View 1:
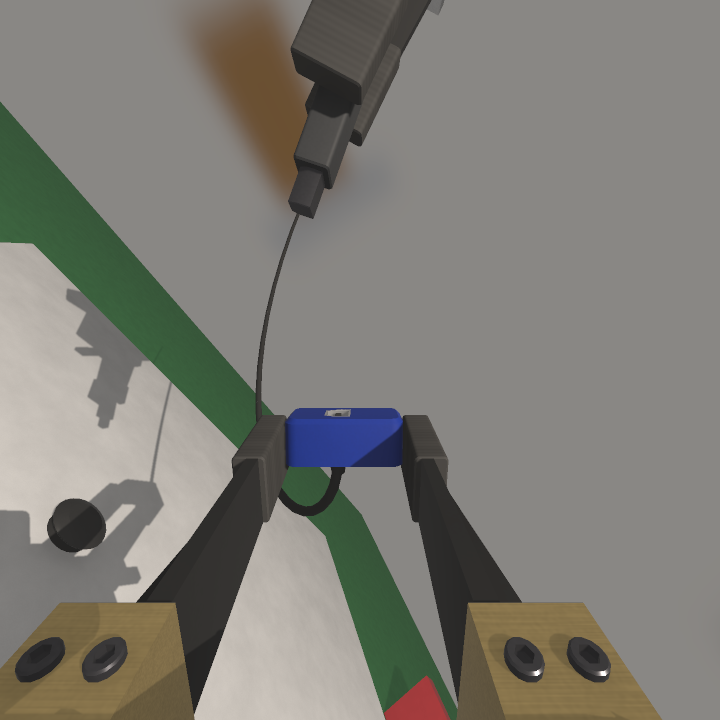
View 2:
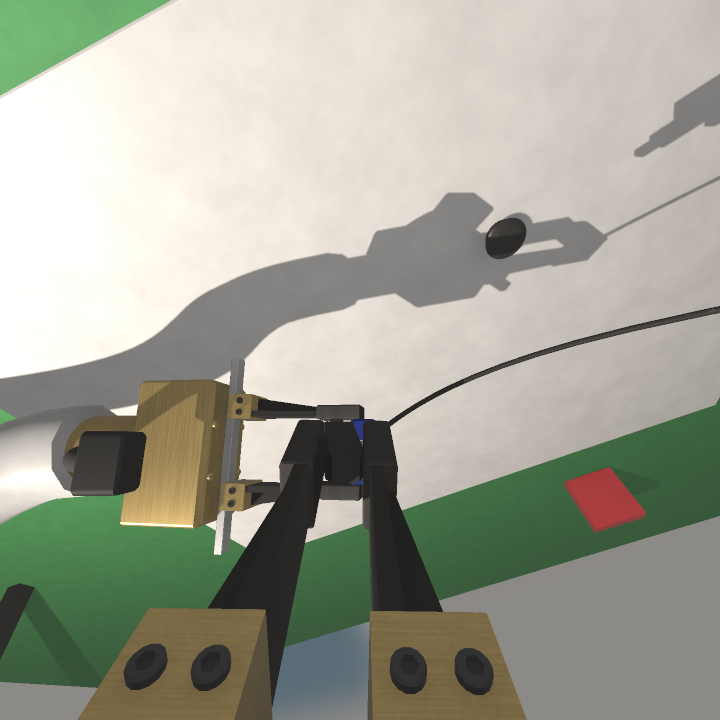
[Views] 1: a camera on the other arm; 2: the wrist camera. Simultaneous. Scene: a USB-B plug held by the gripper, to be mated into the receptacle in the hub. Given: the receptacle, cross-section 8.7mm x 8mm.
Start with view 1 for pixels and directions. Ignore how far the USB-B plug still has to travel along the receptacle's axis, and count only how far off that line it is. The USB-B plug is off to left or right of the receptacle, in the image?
Left

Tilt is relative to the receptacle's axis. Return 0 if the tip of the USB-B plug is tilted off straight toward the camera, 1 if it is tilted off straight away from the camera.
0

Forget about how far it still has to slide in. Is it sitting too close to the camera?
Yes

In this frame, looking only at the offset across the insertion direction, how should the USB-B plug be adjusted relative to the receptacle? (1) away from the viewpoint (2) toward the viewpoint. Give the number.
1

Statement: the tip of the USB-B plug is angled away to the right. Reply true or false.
false
